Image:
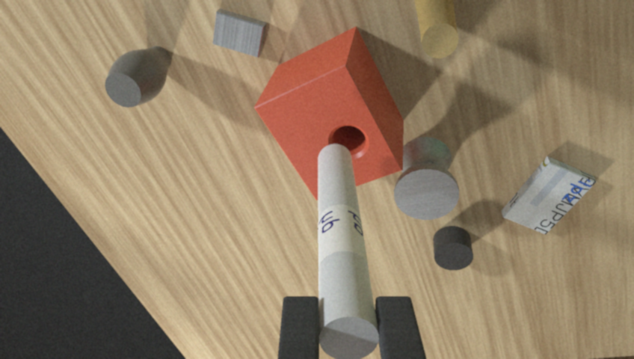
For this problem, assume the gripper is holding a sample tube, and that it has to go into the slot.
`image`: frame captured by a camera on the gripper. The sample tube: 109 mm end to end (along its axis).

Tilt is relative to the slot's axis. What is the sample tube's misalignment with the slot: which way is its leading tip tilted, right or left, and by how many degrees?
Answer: Left, 7.4 degrees

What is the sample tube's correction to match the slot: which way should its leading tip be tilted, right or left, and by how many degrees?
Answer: Right, 7.4 degrees

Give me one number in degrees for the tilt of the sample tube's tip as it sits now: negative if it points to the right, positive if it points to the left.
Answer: +7.4°

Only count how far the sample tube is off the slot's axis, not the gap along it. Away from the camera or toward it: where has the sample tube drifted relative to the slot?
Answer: Away from it

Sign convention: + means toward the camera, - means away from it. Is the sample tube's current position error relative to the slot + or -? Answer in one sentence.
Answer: The error is -.

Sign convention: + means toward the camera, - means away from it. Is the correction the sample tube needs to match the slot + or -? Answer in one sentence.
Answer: The correction is +.

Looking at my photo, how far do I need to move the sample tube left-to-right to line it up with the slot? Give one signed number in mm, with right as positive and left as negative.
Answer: +5 mm

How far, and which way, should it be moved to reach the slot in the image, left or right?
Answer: 5 mm right

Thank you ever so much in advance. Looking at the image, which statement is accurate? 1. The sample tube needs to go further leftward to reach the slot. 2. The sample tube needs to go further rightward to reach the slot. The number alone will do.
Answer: 2

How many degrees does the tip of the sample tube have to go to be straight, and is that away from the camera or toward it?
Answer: 9.7°, toward the camera
